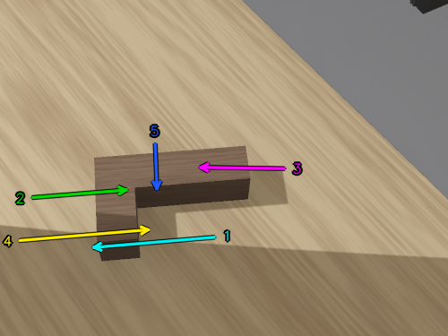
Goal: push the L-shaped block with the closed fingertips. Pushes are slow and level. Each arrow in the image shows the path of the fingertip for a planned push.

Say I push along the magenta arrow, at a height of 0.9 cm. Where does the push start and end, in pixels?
From (284, 168) to (200, 167)

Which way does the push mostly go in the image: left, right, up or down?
left

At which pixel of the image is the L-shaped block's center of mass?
(158, 190)

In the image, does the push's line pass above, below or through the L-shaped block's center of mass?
Above it

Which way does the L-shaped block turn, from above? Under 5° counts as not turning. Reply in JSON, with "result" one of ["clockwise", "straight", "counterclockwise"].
{"result": "counterclockwise"}
